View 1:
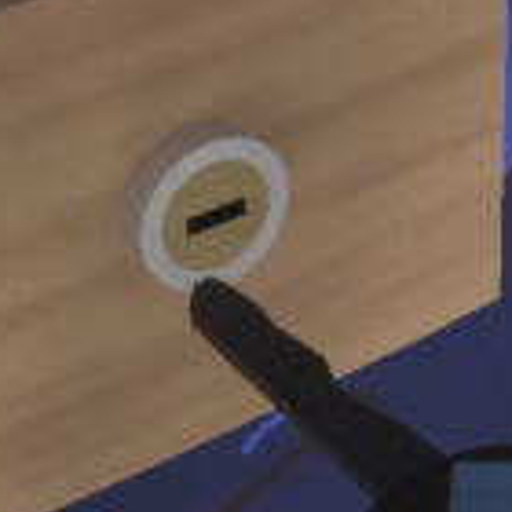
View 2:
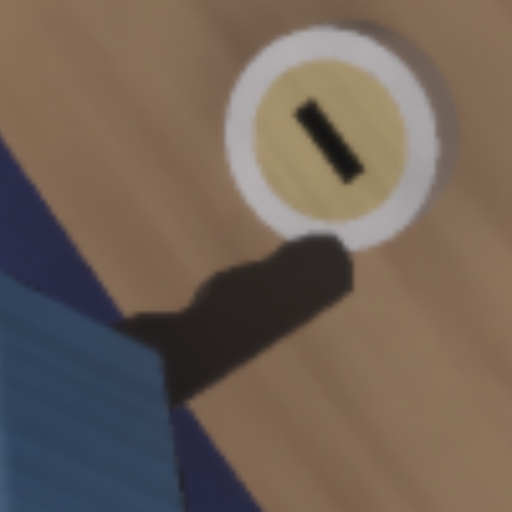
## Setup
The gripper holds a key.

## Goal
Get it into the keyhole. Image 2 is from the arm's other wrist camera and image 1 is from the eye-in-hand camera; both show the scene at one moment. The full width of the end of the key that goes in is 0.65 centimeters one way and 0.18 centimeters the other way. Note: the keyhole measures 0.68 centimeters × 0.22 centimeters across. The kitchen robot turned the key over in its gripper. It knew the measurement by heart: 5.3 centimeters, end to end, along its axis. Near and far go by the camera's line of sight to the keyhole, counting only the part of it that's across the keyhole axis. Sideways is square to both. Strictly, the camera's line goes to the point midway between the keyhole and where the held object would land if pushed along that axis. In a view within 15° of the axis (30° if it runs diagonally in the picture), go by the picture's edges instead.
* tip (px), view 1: (203, 287)
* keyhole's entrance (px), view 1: (216, 216)
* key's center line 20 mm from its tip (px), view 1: (329, 405)
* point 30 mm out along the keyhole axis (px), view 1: (408, 374)
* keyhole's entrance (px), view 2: (329, 141)
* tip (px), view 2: (333, 249)
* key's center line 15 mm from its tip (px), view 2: (238, 307)
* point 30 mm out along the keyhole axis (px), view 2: (128, 230)
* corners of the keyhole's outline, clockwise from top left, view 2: (292, 112), (312, 96), (366, 169), (345, 185)
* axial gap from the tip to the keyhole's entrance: 9.2 mm
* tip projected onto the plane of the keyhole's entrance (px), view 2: (385, 220)
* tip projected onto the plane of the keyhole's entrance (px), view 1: (152, 240)

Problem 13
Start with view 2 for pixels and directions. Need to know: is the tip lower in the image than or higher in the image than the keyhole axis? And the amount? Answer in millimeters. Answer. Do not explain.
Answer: 7.2 mm lower

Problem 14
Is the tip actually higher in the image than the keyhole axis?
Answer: no

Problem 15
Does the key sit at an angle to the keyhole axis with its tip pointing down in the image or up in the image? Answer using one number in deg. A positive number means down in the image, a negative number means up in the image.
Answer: -1

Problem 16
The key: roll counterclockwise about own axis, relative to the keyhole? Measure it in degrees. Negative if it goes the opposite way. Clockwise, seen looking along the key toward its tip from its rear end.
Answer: 3

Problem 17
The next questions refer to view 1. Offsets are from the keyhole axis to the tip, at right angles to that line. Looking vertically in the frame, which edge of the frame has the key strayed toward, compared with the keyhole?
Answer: The bottom edge

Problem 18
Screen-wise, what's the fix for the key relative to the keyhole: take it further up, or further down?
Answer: Take it further up on the screen.
